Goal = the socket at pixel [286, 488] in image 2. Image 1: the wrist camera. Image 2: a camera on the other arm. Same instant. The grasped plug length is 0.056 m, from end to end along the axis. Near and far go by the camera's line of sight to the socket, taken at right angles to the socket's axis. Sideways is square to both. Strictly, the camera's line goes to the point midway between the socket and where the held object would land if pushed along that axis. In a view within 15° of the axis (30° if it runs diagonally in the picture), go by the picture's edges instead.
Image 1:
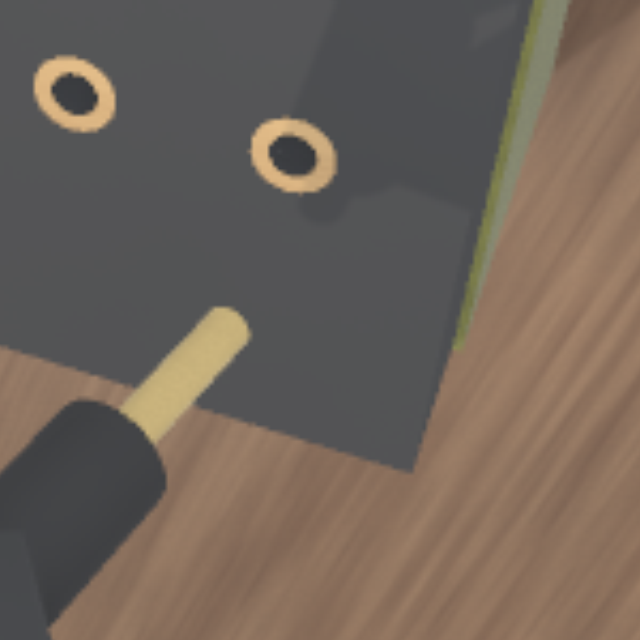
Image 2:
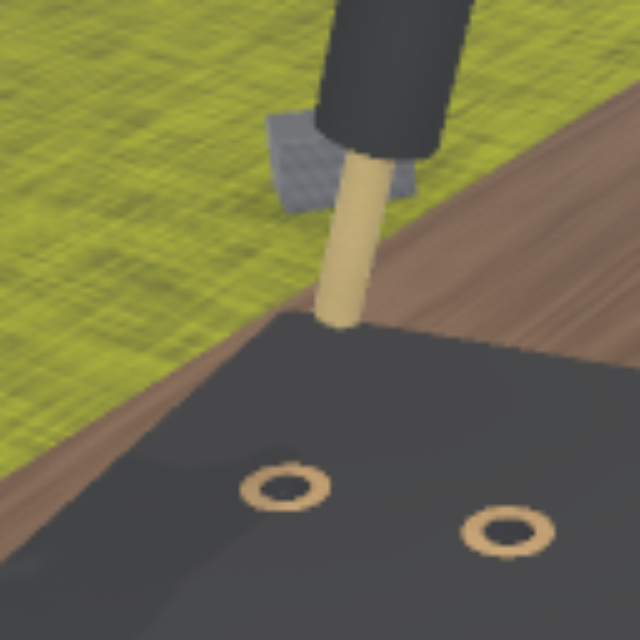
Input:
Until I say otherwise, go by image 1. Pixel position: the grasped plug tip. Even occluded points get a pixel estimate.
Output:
(232, 322)
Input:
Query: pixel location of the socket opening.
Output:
(293, 155)
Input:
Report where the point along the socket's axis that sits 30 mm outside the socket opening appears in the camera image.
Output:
(182, 379)
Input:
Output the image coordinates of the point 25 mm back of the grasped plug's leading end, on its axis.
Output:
(57, 513)
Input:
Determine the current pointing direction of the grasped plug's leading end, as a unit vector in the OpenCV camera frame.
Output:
[0.52, -0.43, 0.74]
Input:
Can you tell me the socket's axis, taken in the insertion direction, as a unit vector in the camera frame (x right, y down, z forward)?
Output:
[0.29, -0.46, 0.84]
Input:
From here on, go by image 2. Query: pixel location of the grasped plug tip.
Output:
(334, 320)
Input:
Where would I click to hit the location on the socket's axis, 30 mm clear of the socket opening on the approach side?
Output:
(258, 157)
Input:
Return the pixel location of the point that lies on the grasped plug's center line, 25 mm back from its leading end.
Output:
(394, 52)
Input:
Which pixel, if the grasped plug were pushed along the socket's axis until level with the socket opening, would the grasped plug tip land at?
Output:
(342, 436)
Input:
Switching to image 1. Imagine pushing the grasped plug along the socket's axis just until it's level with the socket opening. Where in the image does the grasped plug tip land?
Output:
(271, 241)
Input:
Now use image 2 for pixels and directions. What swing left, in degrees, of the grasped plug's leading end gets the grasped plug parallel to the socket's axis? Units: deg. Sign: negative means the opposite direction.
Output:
-14
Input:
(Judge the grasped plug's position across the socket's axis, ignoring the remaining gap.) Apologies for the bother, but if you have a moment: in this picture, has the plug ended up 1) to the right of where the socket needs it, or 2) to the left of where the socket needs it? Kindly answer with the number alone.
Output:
1
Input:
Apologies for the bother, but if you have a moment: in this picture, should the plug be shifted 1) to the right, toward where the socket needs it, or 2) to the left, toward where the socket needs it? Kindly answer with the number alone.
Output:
2
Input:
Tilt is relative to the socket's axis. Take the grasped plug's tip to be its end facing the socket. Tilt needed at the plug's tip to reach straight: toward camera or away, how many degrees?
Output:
Toward, 4°
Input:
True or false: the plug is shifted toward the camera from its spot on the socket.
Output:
False
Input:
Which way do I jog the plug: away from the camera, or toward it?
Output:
toward
